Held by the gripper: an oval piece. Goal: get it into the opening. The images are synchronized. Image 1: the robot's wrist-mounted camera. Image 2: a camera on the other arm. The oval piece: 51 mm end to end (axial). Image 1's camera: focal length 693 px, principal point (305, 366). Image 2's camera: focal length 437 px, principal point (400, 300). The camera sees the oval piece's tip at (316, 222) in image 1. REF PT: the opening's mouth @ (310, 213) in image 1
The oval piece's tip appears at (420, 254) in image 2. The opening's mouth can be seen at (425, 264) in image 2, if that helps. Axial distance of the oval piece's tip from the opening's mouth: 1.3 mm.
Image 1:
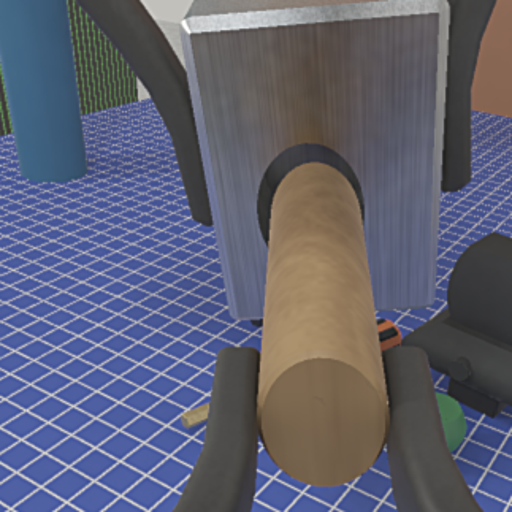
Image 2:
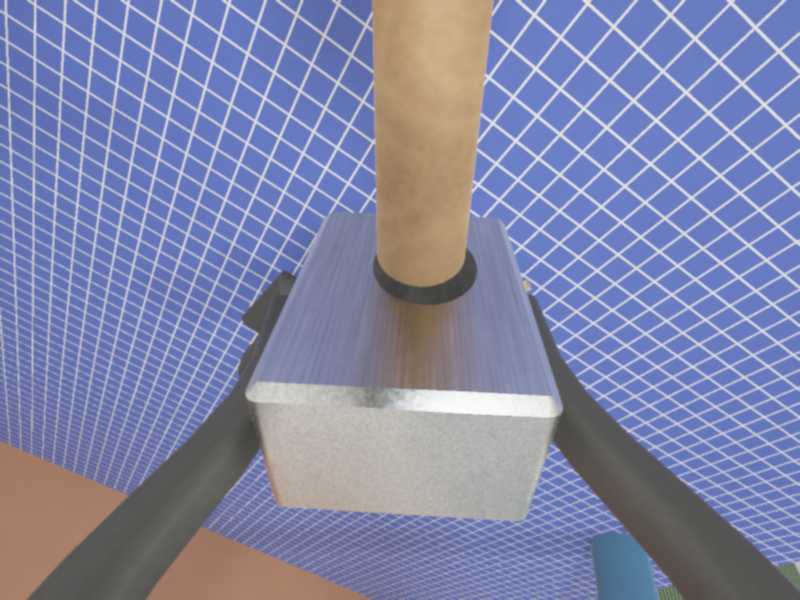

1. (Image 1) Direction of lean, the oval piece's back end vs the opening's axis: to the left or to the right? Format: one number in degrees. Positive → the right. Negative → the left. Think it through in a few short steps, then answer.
Tip at (316, 222)
50 mm back along its center line: (323, 422)
If it were straight, that would be at (323, 422)
The difference has a component of 0.0 px to the left
At about 8.49 px/mm, that's 0.0 / 8.49 = 0.0 mm
Its back end leans asin(0.0 / 50) = 0° that way
Answer: 0

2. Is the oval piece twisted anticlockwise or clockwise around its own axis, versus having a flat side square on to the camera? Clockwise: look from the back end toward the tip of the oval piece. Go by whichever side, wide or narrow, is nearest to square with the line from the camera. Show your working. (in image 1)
Across its tip, its midline runs from (275, 225) to (357, 219)
Square to the camera, that would run from (275, 223) to (357, 220)
So it's rolled about 2° anticlockwise
Answer: anticlockwise

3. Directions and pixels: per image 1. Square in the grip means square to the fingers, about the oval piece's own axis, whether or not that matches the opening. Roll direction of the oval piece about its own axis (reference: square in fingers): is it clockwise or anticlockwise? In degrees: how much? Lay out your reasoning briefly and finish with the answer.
Across its tip, its midline runs from (275, 225) to (357, 219)
Square in the fingers, that would run from (274, 222) to (357, 222)
So it's rolled about 5° anticlockwise
Answer: 5° anticlockwise
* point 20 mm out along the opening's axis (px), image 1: (312, 274)
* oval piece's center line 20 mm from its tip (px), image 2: (425, 141)
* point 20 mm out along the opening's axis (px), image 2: (430, 151)
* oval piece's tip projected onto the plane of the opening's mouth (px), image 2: (420, 260)
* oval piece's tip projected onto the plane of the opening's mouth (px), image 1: (316, 218)

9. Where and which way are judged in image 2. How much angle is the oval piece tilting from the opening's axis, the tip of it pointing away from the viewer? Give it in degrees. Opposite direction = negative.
0
